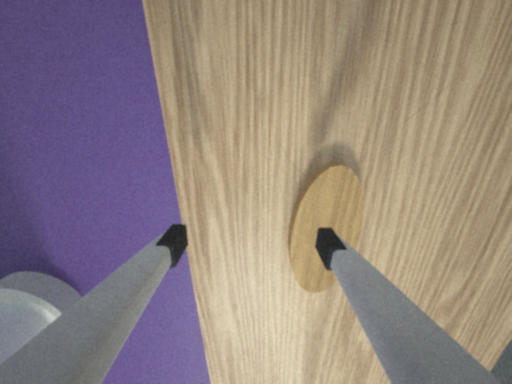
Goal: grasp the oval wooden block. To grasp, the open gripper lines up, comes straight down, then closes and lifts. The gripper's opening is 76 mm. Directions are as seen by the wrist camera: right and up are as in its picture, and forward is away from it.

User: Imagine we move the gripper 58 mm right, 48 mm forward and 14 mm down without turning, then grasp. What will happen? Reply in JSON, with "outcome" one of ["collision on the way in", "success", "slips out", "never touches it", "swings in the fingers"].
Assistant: {"outcome": "success"}

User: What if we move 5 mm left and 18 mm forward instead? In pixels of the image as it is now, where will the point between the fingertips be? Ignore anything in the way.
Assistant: (245, 229)

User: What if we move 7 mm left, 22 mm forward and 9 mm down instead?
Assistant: (242, 241)

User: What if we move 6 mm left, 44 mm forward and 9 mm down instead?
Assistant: (246, 234)

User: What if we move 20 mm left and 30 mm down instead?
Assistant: (218, 287)
